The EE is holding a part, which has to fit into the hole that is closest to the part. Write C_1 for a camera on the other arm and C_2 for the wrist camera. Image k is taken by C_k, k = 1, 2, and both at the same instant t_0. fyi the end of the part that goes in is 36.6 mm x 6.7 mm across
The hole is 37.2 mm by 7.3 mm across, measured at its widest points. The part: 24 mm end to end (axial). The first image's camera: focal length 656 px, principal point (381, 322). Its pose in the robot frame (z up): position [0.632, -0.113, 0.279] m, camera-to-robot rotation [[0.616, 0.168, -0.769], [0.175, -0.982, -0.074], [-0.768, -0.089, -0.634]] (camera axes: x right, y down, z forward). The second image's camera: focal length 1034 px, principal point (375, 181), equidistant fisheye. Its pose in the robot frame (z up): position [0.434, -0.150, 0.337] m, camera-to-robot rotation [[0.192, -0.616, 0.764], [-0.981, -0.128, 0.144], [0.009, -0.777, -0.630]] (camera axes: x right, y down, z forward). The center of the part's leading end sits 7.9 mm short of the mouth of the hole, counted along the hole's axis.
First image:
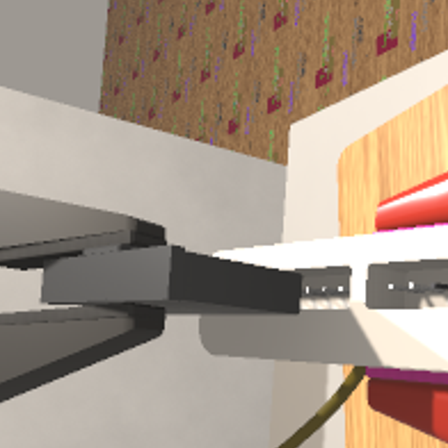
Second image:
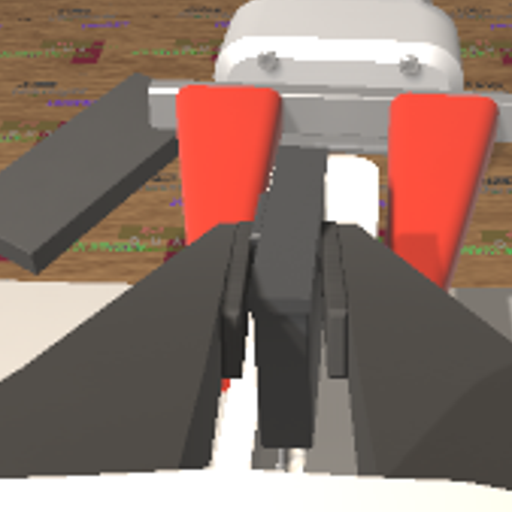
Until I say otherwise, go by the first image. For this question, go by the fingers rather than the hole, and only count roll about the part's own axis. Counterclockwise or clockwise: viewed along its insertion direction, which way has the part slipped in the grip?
It has slipped clockwise in the grip.
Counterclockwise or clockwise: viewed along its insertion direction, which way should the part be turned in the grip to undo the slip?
It should be turned counterclockwise in the grip.
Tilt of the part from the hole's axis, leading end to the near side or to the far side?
far side
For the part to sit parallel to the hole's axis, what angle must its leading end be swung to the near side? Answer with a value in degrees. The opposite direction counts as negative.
2.1
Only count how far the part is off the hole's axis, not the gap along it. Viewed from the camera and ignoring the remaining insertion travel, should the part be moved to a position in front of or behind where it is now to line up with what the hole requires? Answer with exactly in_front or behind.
in_front
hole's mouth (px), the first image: (278, 289)
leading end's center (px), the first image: (231, 296)
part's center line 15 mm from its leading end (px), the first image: (153, 285)
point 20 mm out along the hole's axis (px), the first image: (179, 277)
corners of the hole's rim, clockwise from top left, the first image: (220, 274), (352, 264), (349, 309), (218, 310)
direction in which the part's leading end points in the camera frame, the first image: [0.64, 0.09, 0.76]
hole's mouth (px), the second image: (286, 386)
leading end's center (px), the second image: (297, 361)
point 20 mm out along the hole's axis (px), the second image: (284, 278)
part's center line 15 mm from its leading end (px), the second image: (294, 272)
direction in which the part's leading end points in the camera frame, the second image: [-0.02, 0.88, 0.48]
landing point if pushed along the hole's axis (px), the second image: (297, 401)
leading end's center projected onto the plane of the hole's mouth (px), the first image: (266, 300)
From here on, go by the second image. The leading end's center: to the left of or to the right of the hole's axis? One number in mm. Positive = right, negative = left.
1.6
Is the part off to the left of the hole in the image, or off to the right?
It's off to the right.
